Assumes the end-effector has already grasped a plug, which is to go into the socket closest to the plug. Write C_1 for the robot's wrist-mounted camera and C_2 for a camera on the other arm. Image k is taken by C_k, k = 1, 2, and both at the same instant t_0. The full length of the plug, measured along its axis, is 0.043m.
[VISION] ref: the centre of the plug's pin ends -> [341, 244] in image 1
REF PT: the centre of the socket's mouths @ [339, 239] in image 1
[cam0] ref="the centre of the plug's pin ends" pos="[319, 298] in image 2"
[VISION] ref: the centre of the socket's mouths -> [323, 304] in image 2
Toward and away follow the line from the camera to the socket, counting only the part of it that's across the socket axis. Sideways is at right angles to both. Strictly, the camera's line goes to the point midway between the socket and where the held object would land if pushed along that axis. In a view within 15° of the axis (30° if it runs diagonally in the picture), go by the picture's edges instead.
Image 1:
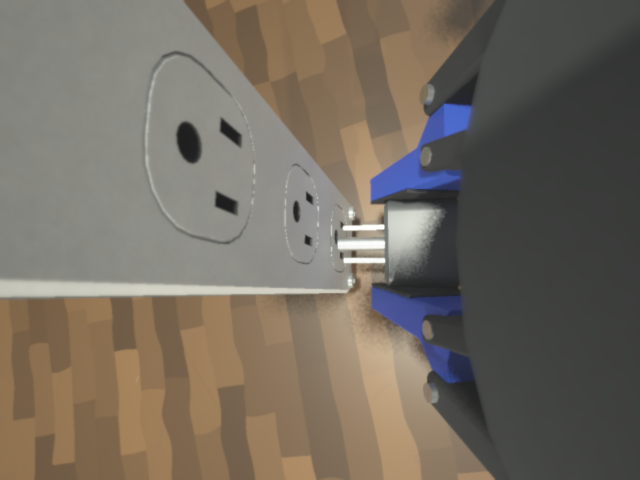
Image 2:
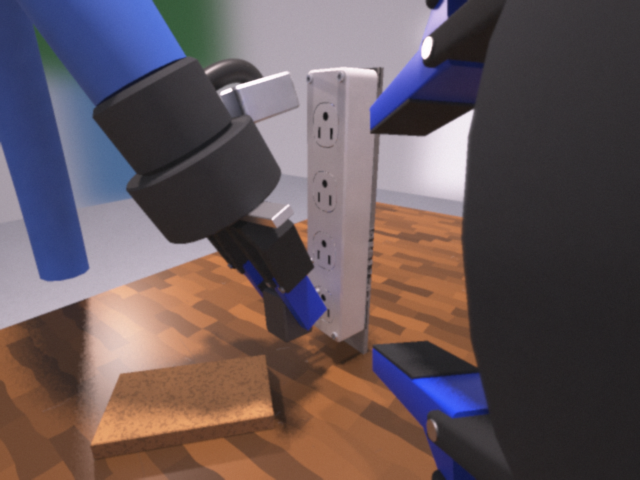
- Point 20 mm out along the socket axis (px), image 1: [389, 238]
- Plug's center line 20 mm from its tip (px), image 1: [393, 243]
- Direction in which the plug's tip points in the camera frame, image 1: [-0.96, 0.02, 0.27]
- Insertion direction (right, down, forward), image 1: [-0.96, 0.01, 0.26]
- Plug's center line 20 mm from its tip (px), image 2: [299, 306]
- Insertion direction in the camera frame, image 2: [0.77, -0.21, 0.60]
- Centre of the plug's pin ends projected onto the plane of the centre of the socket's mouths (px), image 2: [321, 297]
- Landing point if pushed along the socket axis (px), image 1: [336, 244]

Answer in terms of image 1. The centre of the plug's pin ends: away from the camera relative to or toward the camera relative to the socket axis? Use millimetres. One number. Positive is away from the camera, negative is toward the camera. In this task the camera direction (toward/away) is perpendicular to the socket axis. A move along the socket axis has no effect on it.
-5.2

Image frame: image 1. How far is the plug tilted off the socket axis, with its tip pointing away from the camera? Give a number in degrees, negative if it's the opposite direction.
0

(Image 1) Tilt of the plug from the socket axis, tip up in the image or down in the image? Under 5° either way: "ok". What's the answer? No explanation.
ok

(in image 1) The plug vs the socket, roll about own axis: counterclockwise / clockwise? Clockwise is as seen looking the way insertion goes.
Counterclockwise
